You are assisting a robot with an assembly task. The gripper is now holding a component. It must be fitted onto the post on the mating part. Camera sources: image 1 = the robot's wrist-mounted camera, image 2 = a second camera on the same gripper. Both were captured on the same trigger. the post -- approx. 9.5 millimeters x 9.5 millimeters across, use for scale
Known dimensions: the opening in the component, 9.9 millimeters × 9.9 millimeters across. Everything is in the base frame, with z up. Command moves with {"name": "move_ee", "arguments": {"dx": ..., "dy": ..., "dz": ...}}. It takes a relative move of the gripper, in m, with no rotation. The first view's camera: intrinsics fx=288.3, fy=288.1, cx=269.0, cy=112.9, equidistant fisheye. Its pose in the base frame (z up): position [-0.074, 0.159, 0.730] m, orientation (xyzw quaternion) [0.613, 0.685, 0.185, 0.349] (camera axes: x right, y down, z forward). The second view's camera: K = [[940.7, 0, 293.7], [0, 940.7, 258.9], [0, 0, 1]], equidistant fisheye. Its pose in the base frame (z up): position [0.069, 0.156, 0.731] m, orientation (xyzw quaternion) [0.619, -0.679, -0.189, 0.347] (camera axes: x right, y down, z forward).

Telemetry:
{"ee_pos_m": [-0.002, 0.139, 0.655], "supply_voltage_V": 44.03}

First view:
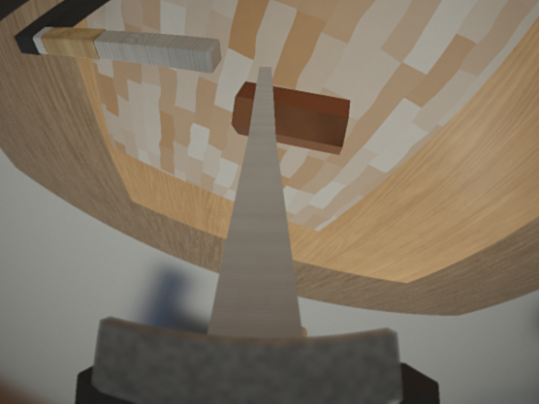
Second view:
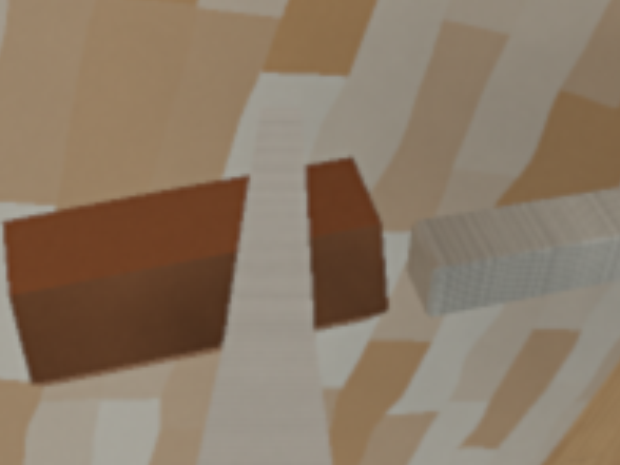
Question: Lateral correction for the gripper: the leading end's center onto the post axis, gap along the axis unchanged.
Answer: {"name": "move_ee", "arguments": {"dx": -0.015, "dy": 0.000, "dz": -0.008}}
